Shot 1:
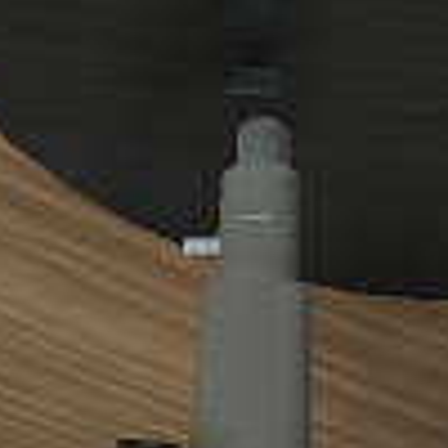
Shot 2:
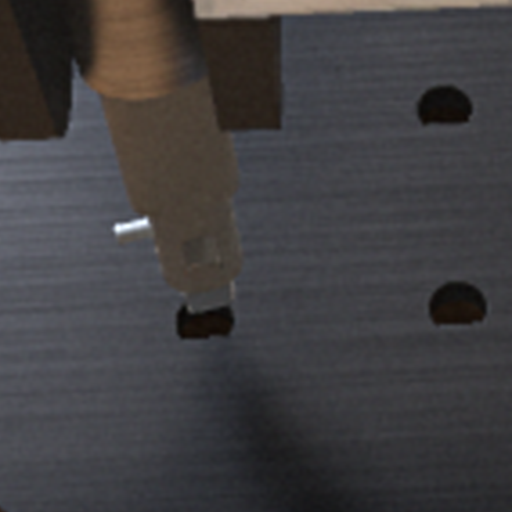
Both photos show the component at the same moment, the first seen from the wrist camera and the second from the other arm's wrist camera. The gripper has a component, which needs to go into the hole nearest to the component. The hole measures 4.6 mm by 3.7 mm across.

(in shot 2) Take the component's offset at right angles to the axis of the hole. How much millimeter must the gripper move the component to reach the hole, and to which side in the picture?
0.8 mm to the left
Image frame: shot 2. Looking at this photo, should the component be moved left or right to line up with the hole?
It should be moved left.
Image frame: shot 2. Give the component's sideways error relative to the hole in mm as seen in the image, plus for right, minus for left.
+0.8 mm
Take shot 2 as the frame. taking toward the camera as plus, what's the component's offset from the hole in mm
+0.8 mm
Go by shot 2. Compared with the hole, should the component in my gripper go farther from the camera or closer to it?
It should go farther from the camera.
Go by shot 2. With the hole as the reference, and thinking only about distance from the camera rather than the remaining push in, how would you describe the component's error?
Closer to the camera than the target
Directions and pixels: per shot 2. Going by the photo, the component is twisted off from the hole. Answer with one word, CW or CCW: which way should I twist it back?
CW
